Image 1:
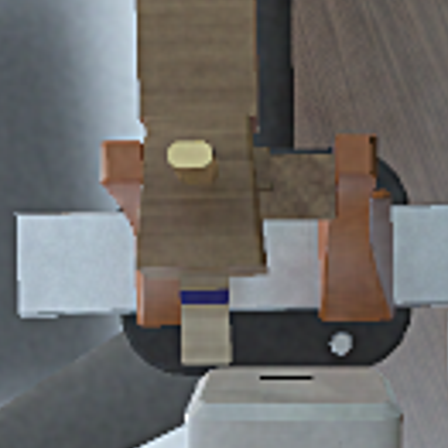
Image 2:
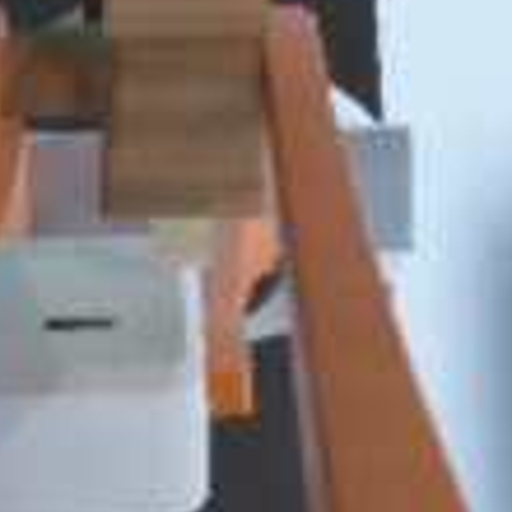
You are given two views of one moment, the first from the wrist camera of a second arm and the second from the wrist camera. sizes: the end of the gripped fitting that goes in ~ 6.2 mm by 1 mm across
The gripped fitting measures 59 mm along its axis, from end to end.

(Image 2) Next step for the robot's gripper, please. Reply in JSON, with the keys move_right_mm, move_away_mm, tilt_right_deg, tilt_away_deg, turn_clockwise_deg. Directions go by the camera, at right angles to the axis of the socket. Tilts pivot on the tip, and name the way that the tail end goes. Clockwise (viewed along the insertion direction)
{"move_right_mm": -10.4, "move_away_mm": -5.8, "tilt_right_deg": -1, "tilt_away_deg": 11, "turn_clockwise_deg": 0}

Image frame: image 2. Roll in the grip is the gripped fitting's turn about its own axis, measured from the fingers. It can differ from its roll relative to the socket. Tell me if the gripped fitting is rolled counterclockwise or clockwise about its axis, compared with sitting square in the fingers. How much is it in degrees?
Unclear from this view: somewhere between 10° clockwise and 22° counterclockwise. A closer look or another angle would help.
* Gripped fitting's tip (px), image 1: (206, 364)
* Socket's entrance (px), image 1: (286, 377)
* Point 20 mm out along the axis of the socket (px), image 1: (286, 228)
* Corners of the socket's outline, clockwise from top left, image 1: (260, 376), (312, 376), (312, 378), (259, 378)
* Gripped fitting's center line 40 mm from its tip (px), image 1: (199, 54)
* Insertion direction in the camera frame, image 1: [0.00, 0.98, 0.20]
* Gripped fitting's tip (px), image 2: (180, 264)
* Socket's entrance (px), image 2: (79, 323)
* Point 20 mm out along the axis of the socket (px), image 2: (72, 141)
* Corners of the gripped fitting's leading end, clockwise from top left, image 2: (150, 261), (210, 260), (211, 267), (150, 268)
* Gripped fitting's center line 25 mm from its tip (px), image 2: (184, 61)
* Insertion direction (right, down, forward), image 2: [0.01, 0.95, 0.31]
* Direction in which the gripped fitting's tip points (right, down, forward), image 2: [-0.02, 0.88, 0.48]
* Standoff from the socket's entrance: 0.29 cm
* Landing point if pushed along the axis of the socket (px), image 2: (181, 288)
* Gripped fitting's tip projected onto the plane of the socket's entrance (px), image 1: (206, 386)

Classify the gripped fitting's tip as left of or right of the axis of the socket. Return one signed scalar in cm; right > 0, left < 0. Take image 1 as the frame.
-1.05

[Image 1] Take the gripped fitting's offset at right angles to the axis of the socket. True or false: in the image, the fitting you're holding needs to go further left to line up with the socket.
False
